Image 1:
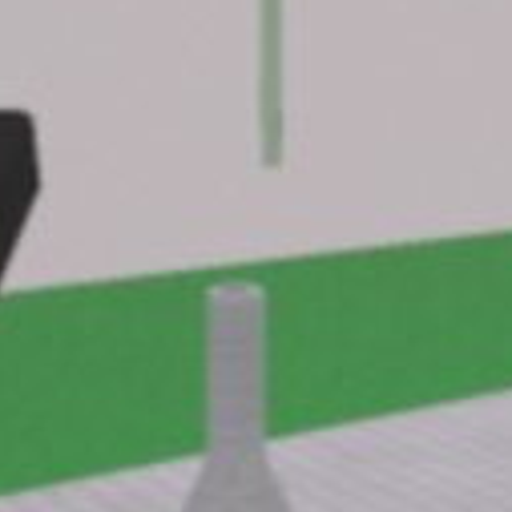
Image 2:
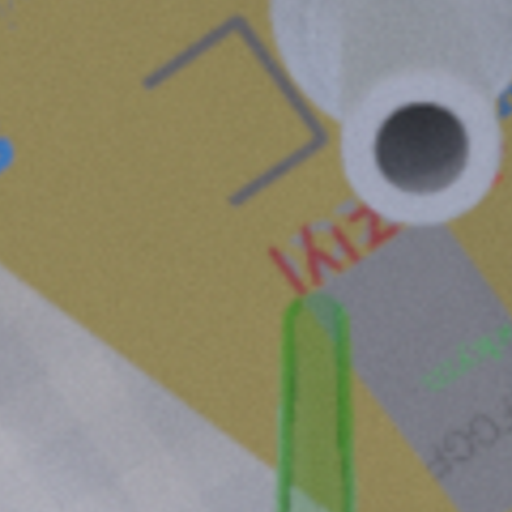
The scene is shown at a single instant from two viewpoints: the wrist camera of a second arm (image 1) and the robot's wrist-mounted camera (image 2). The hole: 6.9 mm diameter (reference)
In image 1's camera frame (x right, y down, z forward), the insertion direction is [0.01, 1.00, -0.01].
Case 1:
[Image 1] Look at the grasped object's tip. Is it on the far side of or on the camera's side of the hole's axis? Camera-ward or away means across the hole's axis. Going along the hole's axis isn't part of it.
Far side
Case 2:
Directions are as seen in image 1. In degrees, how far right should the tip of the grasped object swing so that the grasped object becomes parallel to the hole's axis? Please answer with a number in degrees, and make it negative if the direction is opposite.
0
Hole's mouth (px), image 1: [235, 289]
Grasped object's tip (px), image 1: [272, 166]
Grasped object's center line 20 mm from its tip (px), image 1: [271, 70]
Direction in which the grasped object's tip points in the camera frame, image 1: [0.01, 1.00, -0.01]
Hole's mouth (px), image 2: [421, 148]
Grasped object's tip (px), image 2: [315, 325]
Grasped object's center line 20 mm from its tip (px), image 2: [315, 434]
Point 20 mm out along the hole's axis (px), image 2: [431, 229]
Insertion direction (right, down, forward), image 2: [0.00, -0.40, 0.92]
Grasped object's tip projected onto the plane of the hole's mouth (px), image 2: [315, 218]
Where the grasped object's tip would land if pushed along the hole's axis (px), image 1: [272, 283]
